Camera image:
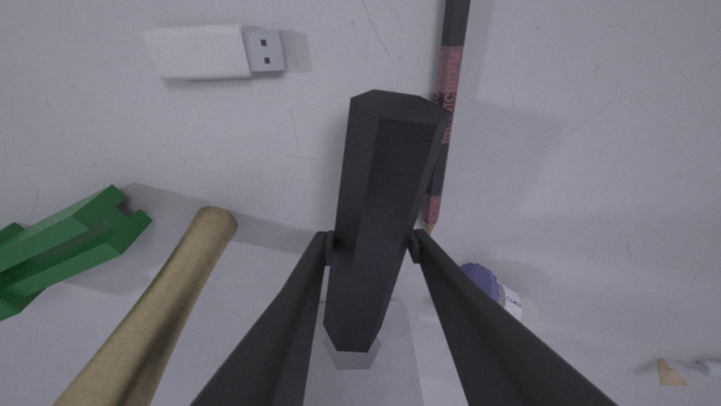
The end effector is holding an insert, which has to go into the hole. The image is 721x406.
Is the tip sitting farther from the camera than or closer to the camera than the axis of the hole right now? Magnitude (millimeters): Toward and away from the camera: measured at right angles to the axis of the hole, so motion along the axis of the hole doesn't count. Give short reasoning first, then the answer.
Tip at (352, 326), hole at (353, 341)
Gap along the axis ≈ 9.4 mm
Pushed straight in, it lands at (352, 336)
Its miss has a component of 5.7 px farther from the camera
Scale that way ≈ 1.77 px/mm
Offset = 5.7 / 1.77 = 3.2 mm
=> farther, 3.2 mm
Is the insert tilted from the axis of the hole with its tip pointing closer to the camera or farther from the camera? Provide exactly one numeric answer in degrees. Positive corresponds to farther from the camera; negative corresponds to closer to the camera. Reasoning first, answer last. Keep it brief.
Tip at (352, 326)
50 mm back along its center line: (366, 261)
If it were straight, that would be at (348, 259)
The difference has a component of 2.0 px closer to the camera
At about 1.72 px/mm, that's 2.0 / 1.72 = 1.2 mm
Its tail end leans asin(1.2 / 50) = 1° that way, so its tip points farther from the camera
=> 1
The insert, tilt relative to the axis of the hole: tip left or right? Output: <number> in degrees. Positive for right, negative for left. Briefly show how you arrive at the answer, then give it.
Tip at (352, 326)
50 mm back along its center line: (366, 261)
If it were straight, that would be at (348, 259)
The difference has a component of 18.1 px right
At about 2.32 px/mm, that's 18.1 / 2.32 = 7.8 mm
Its tail end leans asin(7.8 / 50) = 9° that way, so its tip points left
=> -9
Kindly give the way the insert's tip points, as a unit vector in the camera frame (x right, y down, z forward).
[-0.14, 0.81, 0.57]
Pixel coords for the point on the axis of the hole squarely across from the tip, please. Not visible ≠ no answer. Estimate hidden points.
(352, 332)
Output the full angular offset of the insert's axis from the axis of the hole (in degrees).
9 deg
